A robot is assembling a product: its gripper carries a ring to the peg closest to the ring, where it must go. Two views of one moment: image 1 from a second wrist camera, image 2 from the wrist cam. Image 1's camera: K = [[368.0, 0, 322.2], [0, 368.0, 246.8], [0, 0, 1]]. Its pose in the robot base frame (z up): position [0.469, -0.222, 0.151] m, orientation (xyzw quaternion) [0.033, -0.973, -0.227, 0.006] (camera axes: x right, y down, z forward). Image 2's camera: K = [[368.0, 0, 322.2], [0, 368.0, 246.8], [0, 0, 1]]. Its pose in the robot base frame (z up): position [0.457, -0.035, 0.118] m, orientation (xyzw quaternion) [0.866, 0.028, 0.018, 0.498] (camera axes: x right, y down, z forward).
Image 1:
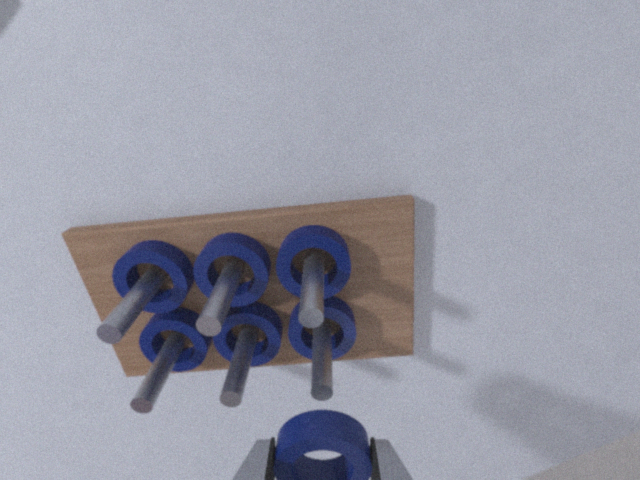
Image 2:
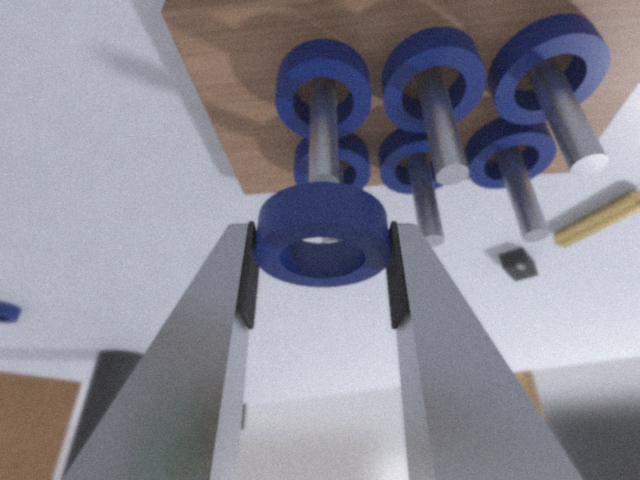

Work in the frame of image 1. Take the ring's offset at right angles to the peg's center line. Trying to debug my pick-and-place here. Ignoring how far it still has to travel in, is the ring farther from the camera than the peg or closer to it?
Farther

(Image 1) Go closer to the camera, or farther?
Closer.
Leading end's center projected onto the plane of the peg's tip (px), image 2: (322, 172)
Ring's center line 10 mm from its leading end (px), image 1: (322, 469)
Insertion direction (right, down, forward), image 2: [0.00, -0.86, 0.50]
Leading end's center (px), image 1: (322, 440)
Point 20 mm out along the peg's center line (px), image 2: (324, 246)
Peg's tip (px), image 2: (323, 184)
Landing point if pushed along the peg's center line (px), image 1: (322, 402)
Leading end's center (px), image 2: (322, 222)
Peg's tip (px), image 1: (321, 393)
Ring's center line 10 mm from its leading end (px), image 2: (322, 258)
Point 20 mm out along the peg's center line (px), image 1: (321, 442)
